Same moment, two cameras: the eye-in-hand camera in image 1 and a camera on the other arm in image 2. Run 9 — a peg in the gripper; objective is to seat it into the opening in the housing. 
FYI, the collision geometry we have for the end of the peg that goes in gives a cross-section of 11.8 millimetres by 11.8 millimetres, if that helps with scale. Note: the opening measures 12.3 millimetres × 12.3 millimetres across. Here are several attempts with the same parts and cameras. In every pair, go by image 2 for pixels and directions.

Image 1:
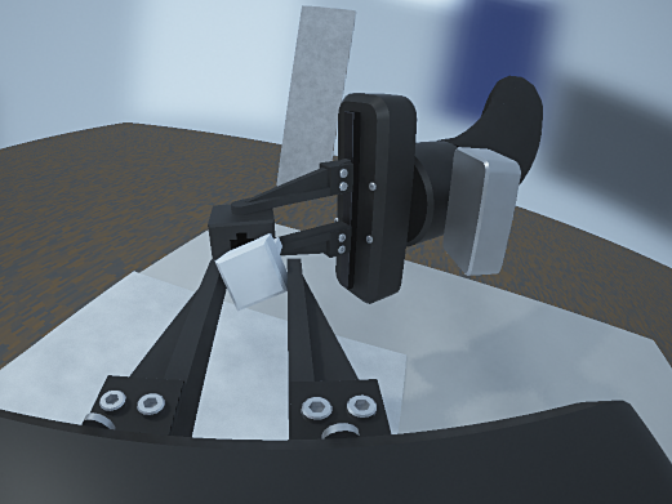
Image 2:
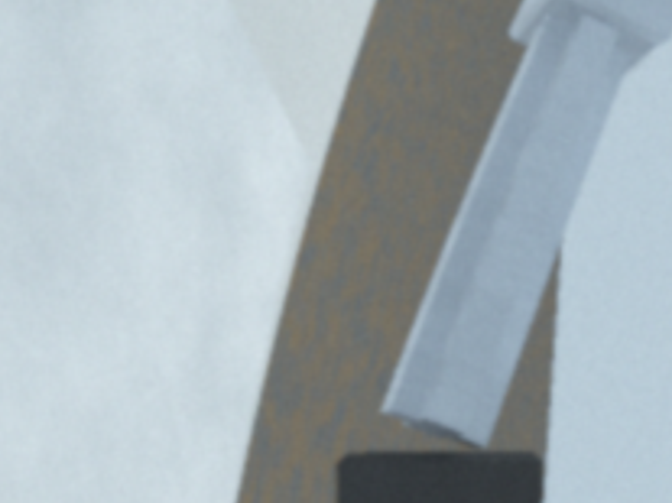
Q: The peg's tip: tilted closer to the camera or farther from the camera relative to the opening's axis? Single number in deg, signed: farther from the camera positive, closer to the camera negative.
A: -4
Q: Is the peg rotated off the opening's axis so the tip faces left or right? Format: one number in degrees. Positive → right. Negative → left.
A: -20
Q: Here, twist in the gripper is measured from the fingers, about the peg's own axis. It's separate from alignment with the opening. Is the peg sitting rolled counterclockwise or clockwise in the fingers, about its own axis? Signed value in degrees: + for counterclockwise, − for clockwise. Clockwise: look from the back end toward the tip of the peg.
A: +22
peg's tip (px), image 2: (433, 429)

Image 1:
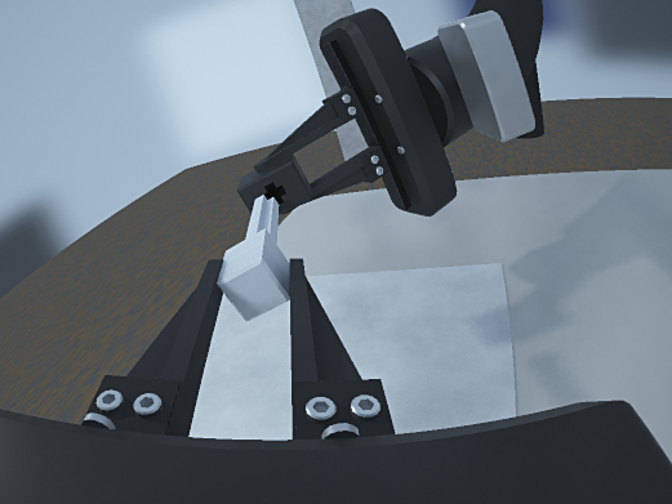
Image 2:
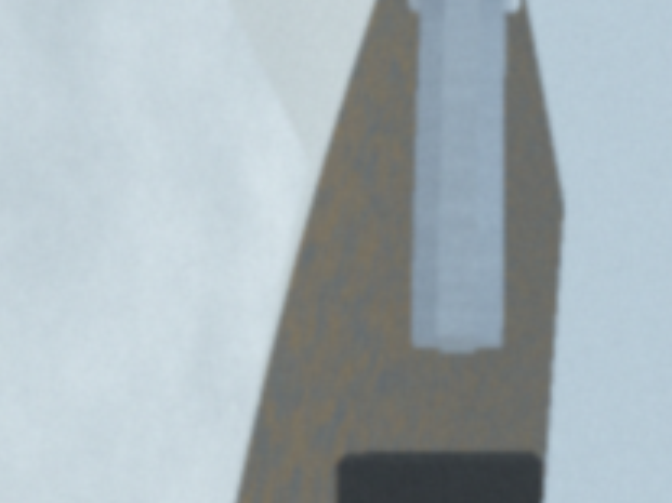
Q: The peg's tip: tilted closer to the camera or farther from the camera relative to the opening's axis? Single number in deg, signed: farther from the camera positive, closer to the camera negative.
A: 0
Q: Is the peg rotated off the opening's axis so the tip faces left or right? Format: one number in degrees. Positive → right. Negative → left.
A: 0
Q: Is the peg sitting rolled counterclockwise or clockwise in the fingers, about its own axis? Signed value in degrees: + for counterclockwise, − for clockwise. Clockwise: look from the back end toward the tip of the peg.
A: +30
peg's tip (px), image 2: (457, 344)
